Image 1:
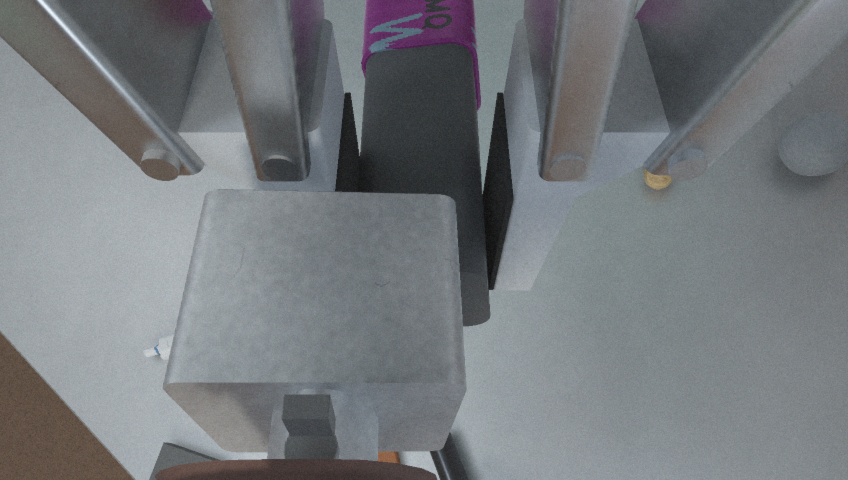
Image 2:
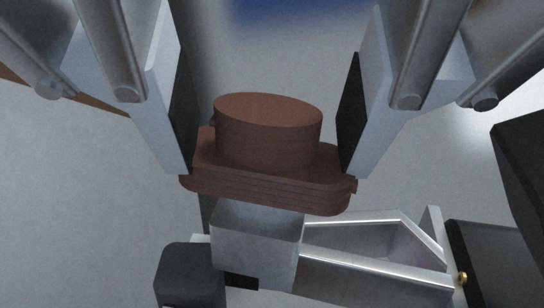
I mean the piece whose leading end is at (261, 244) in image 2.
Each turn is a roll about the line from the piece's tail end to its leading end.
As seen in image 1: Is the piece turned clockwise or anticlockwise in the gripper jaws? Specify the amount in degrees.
12 degrees clockwise

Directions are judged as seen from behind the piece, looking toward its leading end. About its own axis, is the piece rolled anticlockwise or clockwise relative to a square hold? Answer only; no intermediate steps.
clockwise

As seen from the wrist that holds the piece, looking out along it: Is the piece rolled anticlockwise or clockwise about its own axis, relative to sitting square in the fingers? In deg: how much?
12 degrees clockwise

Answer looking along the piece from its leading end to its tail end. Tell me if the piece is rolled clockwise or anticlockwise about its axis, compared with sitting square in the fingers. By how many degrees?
12 degrees anticlockwise
